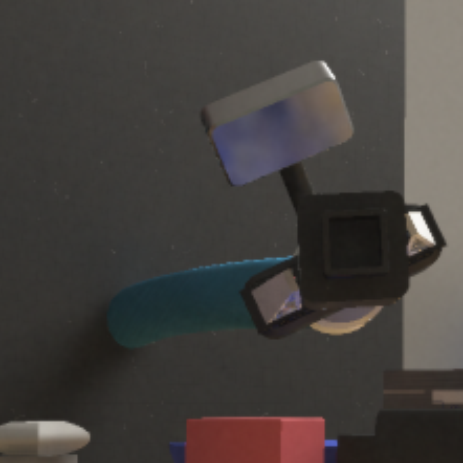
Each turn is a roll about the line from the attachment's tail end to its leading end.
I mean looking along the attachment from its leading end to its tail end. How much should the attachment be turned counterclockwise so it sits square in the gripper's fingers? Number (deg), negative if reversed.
22

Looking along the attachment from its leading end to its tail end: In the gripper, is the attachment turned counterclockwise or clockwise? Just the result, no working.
Clockwise

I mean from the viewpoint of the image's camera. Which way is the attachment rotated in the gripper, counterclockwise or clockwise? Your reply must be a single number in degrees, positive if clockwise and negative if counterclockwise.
22

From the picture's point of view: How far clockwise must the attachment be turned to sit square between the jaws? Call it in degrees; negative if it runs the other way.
-22
